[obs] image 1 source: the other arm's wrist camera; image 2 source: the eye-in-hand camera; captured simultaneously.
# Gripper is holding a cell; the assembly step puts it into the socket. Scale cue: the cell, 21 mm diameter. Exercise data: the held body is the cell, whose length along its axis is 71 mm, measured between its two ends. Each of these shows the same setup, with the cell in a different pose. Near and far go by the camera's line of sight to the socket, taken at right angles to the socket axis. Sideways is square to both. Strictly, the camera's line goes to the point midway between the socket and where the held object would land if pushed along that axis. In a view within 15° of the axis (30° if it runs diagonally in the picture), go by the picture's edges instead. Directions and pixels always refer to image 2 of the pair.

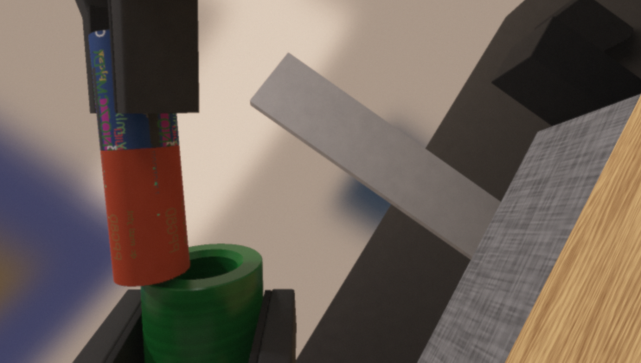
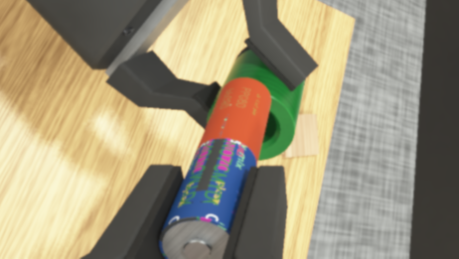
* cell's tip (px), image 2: (245, 99)
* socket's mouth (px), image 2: (251, 127)
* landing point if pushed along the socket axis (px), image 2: (246, 96)

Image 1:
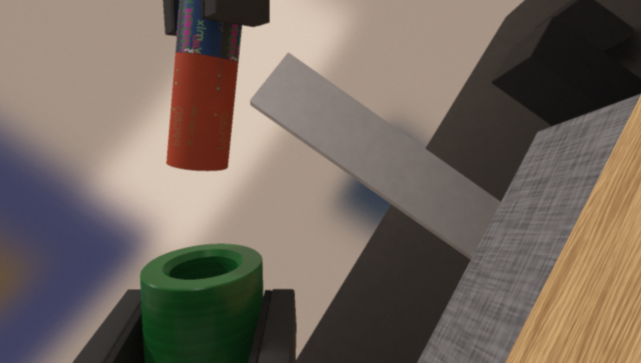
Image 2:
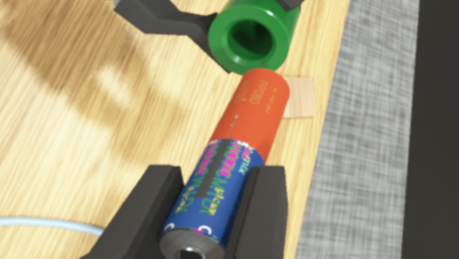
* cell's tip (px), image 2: (265, 88)
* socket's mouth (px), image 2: (248, 43)
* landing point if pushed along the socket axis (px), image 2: (277, 52)

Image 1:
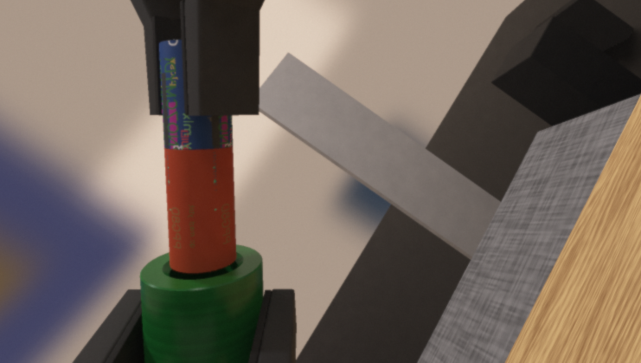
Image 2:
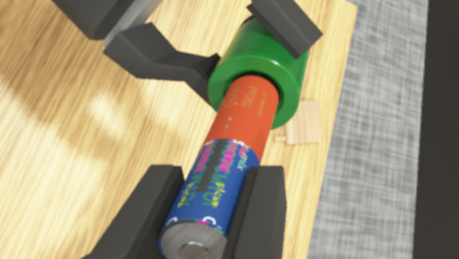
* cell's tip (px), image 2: (253, 96)
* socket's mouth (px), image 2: (253, 95)
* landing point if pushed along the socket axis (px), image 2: (253, 95)

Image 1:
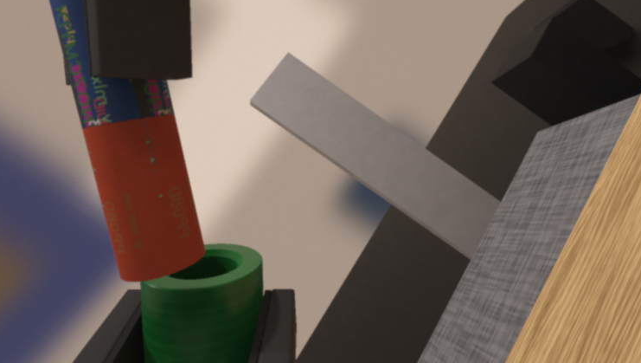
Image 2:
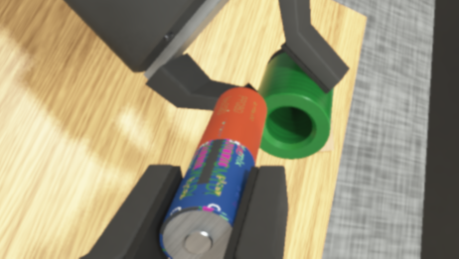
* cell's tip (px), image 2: (241, 109)
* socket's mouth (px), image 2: (288, 128)
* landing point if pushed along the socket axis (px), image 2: (247, 95)

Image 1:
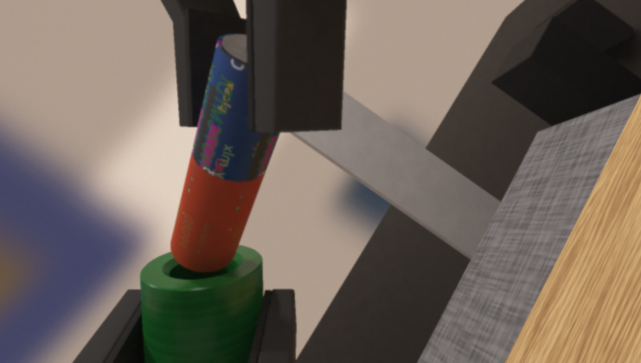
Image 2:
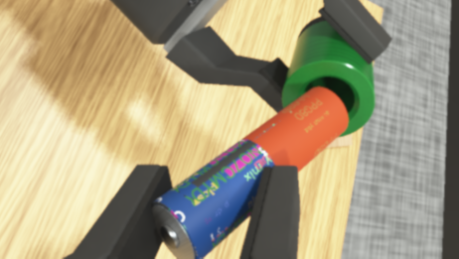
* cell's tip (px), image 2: (327, 110)
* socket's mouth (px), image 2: (328, 101)
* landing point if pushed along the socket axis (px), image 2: (328, 101)

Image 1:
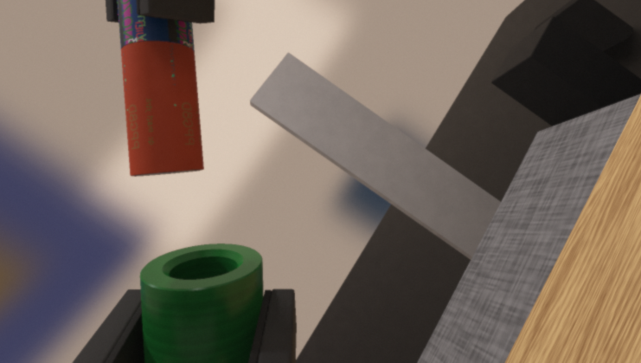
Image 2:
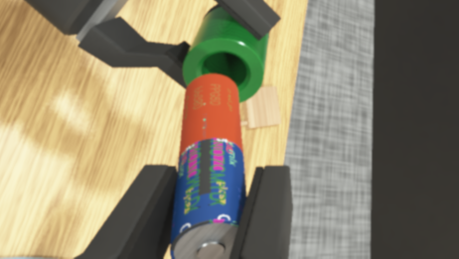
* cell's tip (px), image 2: (211, 94)
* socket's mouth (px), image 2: (223, 73)
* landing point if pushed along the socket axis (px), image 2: (223, 56)
